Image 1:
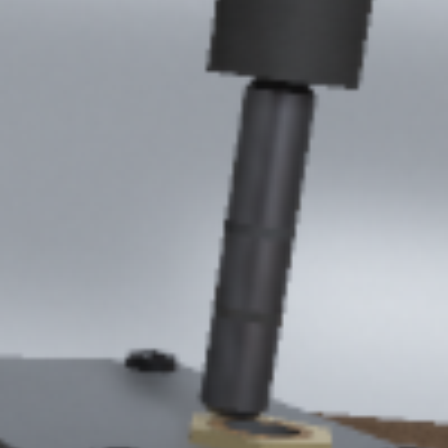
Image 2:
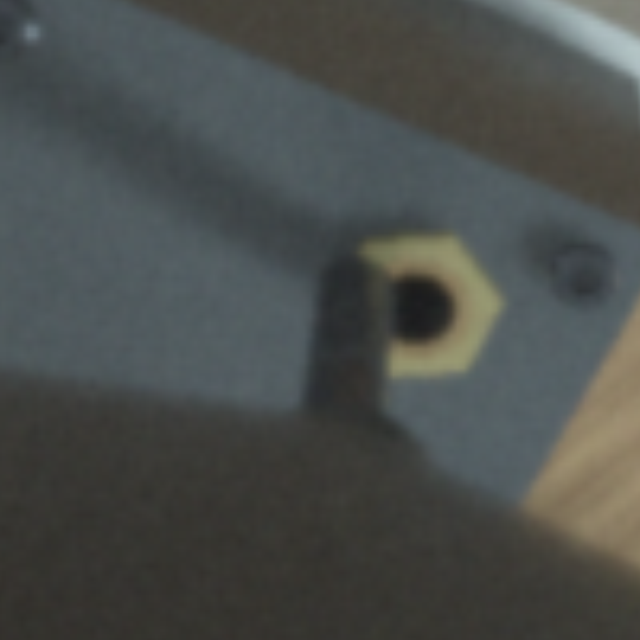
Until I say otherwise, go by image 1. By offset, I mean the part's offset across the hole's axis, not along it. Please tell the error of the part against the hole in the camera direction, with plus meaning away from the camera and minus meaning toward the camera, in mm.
+4.6 mm
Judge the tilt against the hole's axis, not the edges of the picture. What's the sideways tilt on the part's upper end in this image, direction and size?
Right, 2°
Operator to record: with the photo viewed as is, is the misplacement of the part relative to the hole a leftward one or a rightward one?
Leftward
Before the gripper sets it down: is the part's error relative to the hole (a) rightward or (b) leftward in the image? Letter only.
b
